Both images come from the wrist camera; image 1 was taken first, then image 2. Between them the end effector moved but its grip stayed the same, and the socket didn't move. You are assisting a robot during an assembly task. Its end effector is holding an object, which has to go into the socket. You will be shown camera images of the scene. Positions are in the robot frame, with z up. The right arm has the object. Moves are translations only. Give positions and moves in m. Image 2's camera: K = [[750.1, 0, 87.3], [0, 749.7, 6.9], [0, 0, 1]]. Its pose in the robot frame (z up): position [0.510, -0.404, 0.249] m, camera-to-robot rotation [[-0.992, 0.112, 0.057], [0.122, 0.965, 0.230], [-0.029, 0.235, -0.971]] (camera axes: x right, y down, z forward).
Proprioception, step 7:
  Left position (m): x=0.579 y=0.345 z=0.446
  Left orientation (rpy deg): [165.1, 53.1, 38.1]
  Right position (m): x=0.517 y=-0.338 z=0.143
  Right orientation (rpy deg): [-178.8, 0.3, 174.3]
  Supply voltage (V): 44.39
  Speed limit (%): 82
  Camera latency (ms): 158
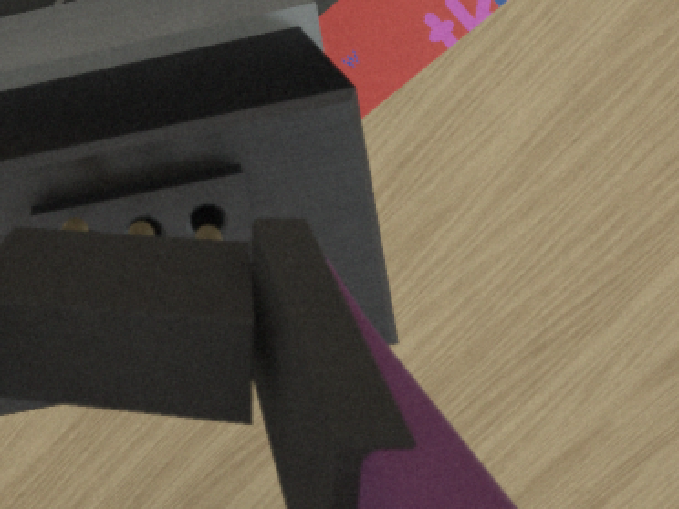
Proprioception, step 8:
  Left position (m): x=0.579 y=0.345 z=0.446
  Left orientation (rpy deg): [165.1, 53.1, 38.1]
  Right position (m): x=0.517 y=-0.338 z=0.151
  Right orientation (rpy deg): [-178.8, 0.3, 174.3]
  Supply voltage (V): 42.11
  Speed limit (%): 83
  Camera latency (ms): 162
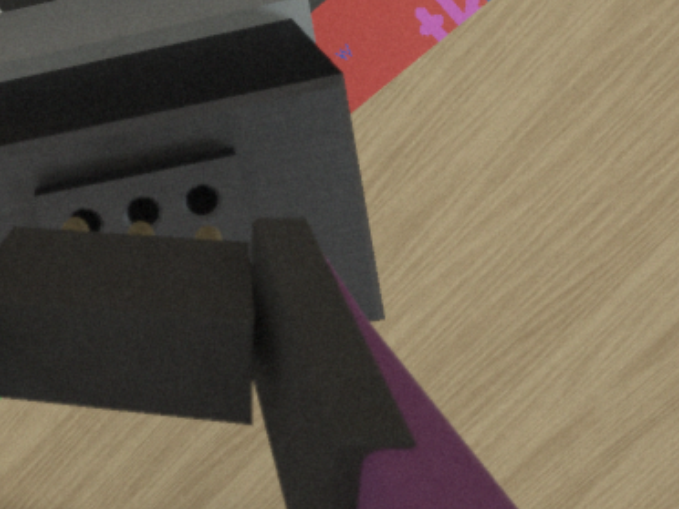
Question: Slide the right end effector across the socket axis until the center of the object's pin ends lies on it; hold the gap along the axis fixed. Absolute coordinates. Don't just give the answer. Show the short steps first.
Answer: Now at x=0.517 y=-0.338 z=0.151
Move by x=-0.001 y=0.004 z=0.000
x: 0.517 - 0.001 = 0.516
y: -0.338 + 0.004 = -0.334
z: 0.151 + 0.000 = 0.151
Final answer: x=0.516 y=-0.334 z=0.151
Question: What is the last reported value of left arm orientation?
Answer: [165.1, 53.1, 38.1]
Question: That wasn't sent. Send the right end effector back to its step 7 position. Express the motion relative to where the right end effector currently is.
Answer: x=0.000 y=0.000 z=-0.008
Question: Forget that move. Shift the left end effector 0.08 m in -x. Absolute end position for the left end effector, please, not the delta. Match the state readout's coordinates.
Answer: x=0.499 y=0.345 z=0.446
